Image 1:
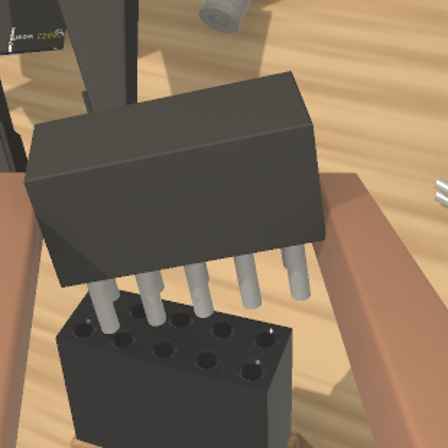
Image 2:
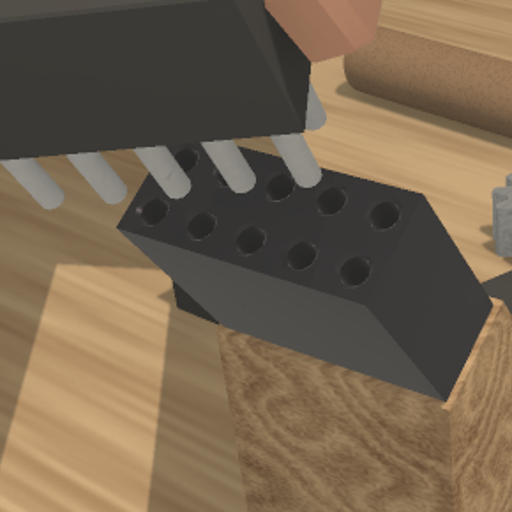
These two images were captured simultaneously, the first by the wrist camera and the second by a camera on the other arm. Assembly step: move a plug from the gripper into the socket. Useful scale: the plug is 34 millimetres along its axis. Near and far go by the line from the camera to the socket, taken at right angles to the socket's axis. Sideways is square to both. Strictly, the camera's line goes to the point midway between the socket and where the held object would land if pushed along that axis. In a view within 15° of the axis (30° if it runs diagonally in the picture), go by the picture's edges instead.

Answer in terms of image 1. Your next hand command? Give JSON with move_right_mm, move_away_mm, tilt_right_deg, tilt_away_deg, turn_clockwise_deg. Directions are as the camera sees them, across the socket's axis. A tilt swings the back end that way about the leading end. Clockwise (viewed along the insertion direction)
{"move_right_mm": -5.8, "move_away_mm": 1.9, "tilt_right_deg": 7, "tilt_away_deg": 0, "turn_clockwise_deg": 25}
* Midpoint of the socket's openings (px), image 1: [172, 332]
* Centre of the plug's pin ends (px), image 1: [202, 295]
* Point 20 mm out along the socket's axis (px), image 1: [163, 244]
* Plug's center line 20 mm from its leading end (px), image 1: [180, 200]
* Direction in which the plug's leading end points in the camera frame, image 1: [0.23, 0.81, 0.54]
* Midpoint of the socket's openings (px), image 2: [263, 211]
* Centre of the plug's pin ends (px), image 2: [182, 159]
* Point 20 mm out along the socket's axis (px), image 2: [179, 114]
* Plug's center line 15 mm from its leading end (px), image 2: [125, 78]
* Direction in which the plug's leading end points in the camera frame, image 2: [0.15, 0.40, 0.91]
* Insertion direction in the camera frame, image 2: [0.27, 0.39, 0.88]
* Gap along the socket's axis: 10 mm
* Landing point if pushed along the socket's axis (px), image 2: [224, 204]
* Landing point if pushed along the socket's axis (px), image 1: [205, 338]
